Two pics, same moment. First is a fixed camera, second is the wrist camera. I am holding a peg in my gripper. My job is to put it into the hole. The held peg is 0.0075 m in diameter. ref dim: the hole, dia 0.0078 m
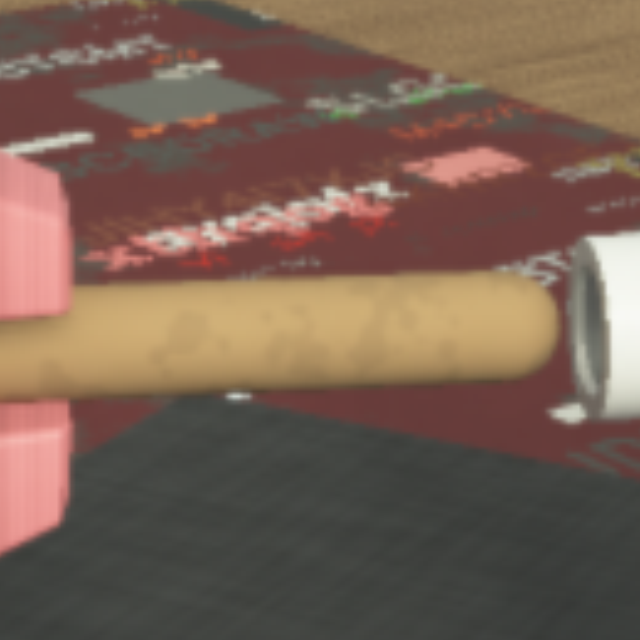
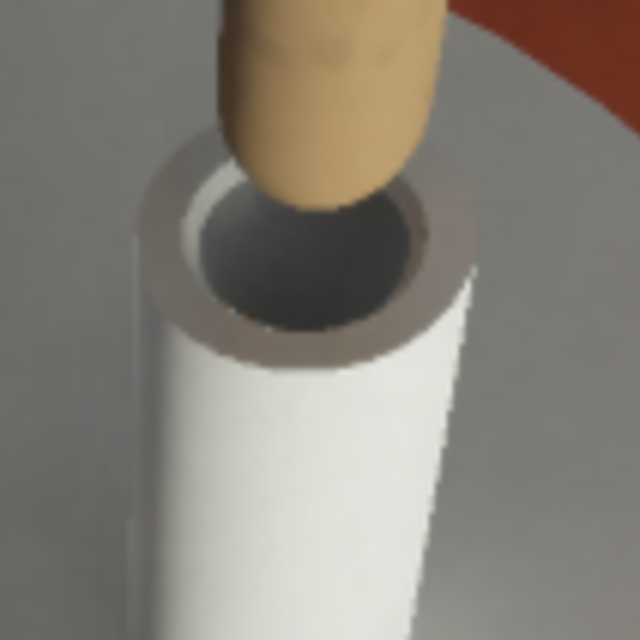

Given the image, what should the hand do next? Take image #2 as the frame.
Swing the peg's tail end 3° toward the viewer, pivoting on its tip. Shift the peg 0.7 mm toward the viewer. Then guide it straight in.
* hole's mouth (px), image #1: (588, 329)
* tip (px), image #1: (558, 324)
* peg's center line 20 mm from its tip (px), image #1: (266, 335)
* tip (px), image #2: (315, 177)
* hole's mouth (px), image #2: (305, 234)
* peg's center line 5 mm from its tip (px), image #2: (328, 54)
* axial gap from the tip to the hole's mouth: 2.0 mm
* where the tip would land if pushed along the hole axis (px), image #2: (311, 220)
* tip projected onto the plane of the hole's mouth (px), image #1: (586, 322)
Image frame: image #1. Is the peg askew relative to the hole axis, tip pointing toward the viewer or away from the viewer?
toward
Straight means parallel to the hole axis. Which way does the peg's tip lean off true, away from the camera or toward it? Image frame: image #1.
Toward
